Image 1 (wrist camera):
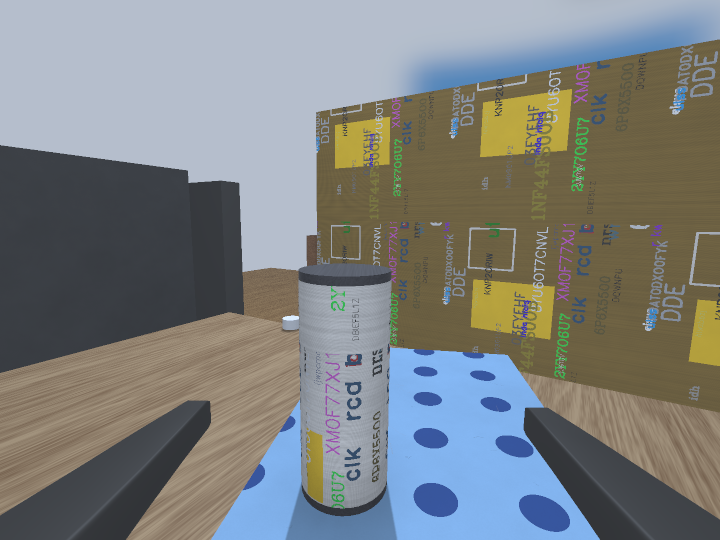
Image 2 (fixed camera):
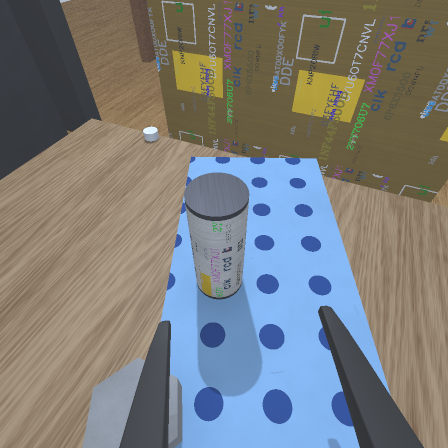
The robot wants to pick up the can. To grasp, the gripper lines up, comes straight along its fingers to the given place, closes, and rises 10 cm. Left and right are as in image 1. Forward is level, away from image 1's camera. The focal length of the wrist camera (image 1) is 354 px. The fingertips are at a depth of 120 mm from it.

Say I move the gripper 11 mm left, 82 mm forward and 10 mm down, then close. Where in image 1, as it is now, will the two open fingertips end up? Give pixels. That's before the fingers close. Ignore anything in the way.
[252, 351] and [437, 355]

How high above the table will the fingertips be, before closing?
86 mm

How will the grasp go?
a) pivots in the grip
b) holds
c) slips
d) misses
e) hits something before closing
b

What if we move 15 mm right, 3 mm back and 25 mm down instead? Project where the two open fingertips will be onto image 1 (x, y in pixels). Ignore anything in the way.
[252, 486] and [566, 494]

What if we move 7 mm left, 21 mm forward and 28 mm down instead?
[218, 448] and [478, 455]

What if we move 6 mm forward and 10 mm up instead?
[216, 376] and [518, 382]

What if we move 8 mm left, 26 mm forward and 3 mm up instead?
[216, 371] and [474, 376]
